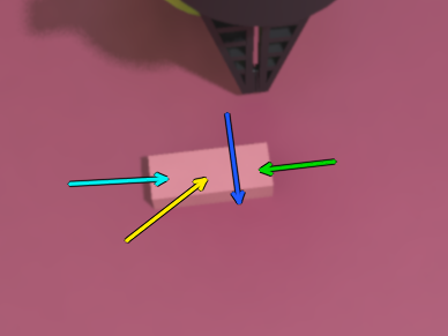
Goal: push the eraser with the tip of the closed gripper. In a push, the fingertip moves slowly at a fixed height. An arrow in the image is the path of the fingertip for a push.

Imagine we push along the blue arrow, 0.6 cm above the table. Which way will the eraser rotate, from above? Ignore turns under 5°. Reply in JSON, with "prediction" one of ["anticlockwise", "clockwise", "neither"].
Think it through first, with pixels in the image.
The push goes from (227, 114) to (239, 202).
In the image, it goes mostly down.
The center of mass is at (210, 176).
The push's line passes right of the center of mass.
Pushing down, right of the center of mass, turns it clockwise.
Answer: {"prediction": "clockwise"}
